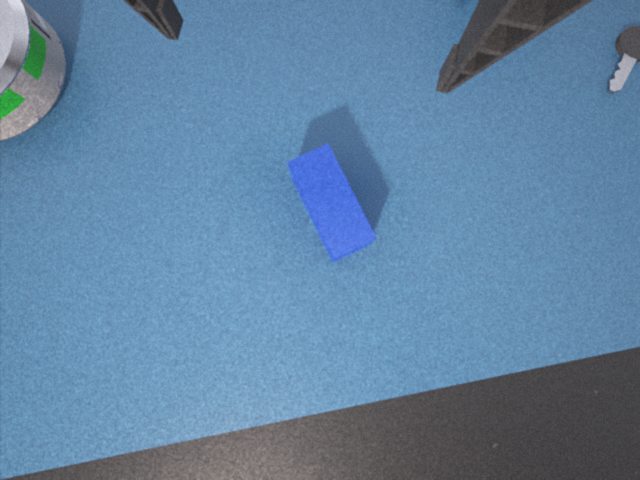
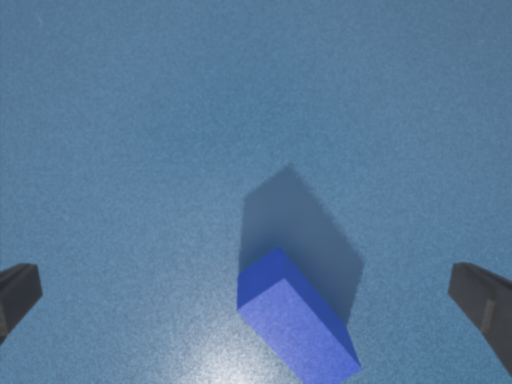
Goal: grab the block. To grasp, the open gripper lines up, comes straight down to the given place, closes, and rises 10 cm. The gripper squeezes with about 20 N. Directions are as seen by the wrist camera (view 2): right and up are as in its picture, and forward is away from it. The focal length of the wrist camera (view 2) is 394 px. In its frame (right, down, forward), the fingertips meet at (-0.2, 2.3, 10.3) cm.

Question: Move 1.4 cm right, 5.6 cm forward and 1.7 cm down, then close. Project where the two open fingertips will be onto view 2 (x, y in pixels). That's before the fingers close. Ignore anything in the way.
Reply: (151, 290) and (414, 289)

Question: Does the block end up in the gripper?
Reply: Yes.

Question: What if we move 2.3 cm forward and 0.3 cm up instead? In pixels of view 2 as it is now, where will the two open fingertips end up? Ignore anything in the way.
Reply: (81, 253) and (414, 252)

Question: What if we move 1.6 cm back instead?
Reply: (2, 294) and (483, 293)

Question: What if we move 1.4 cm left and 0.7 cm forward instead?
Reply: (5, 273) and (387, 272)

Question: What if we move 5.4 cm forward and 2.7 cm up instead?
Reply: (115, 181) and (383, 182)

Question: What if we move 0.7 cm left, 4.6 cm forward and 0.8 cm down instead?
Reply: (89, 273) and (371, 272)
